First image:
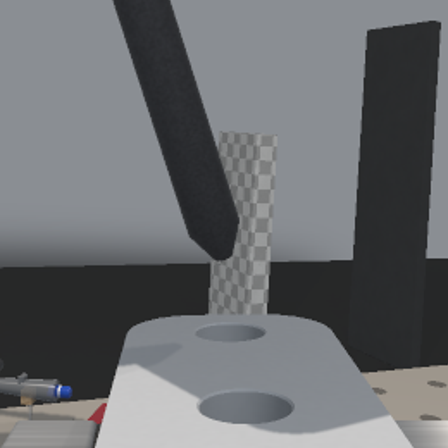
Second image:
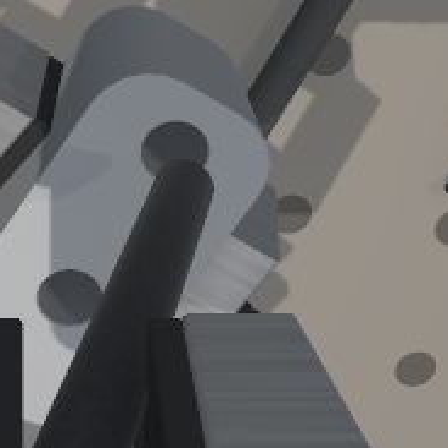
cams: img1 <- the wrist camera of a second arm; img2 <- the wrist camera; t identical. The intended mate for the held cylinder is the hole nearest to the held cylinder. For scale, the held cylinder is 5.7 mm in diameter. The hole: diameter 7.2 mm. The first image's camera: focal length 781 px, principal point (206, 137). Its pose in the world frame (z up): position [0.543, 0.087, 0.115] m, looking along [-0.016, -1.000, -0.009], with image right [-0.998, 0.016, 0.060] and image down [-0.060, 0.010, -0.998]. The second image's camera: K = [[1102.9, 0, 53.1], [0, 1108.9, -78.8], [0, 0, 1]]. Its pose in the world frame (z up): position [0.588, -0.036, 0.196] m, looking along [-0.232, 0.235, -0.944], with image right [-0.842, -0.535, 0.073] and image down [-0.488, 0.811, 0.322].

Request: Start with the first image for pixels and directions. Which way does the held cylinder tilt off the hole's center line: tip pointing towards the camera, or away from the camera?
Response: away
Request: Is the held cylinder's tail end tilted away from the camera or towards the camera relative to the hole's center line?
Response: towards
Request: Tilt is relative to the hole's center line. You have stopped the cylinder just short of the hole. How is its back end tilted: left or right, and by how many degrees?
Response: Left, 17°
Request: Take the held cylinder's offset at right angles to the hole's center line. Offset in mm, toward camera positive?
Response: -1.9 mm
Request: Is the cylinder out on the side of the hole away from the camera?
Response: Yes
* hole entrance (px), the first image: (229, 331)
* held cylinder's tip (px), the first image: (223, 258)
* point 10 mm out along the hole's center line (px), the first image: (229, 236)
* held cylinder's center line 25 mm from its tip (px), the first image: (152, 33)
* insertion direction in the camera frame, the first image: [0.01, 1.00, 0.02]
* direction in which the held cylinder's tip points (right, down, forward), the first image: [0.30, 0.95, 0.08]
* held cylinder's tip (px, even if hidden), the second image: (189, 172)
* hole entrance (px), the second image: (174, 152)
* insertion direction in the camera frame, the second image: [-0.01, -0.30, 0.95]
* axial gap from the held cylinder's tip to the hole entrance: 7.4 mm
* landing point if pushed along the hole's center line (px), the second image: (181, 136)
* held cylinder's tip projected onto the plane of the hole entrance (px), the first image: (224, 326)
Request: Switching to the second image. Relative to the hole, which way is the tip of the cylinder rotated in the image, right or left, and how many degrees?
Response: Right, 14 degrees
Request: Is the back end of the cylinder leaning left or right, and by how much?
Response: Left, 14°
